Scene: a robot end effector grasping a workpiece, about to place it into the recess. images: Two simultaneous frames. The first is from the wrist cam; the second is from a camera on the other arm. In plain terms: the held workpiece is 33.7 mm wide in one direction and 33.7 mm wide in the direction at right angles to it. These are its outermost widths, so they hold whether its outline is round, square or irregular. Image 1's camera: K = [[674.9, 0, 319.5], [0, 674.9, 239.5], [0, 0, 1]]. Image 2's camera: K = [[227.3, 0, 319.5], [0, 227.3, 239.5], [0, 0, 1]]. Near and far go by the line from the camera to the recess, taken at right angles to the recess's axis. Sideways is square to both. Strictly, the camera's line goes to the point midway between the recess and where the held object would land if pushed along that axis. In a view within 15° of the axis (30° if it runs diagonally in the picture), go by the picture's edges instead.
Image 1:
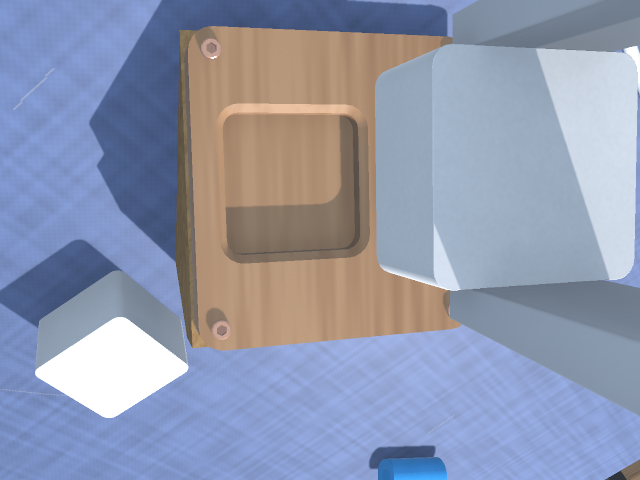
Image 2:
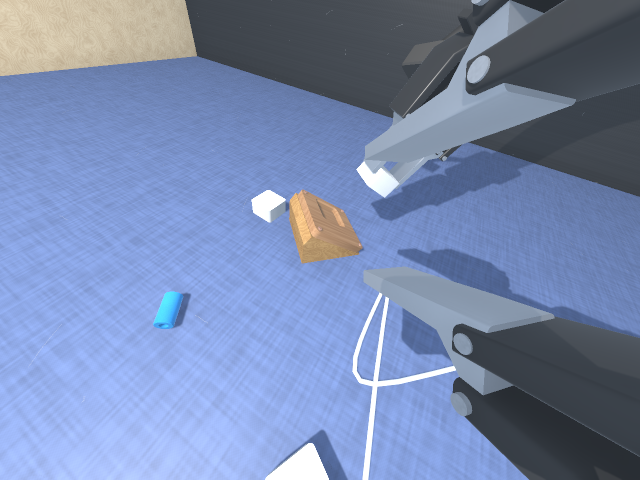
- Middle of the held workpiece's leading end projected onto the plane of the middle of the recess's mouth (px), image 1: (347, 177)
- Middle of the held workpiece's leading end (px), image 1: (466, 171)
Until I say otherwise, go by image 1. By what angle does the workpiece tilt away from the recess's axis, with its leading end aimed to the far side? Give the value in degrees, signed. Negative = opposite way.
0
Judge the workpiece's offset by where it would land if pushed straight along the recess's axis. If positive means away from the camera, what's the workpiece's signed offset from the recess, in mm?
+14 mm
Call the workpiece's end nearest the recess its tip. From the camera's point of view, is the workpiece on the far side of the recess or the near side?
The far side
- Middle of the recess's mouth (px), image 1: (295, 183)
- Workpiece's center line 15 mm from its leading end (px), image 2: (380, 173)
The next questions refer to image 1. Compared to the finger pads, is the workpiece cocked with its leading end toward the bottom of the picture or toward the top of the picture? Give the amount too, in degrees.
1° down
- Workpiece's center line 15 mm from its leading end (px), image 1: (516, 169)
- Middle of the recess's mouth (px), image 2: (330, 213)
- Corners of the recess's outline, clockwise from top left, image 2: (316, 199), (335, 208), (344, 226), (324, 217)
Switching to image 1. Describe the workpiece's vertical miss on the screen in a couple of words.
Too far up
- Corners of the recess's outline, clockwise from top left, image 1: (223, 111), (360, 112), (363, 249), (228, 256)
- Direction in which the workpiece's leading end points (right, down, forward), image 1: [-0.29, -0.07, 0.95]
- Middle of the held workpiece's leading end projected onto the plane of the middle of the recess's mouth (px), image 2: (334, 220)
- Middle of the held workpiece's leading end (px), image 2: (370, 183)
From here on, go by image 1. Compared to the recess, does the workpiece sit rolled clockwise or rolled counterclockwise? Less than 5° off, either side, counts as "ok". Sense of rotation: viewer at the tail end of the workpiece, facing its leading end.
ok
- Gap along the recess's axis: 6.2 cm
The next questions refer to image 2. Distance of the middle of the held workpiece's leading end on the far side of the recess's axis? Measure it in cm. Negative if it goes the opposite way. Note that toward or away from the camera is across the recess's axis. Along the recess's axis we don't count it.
-0.9
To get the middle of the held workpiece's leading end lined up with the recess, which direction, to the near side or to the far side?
Far side
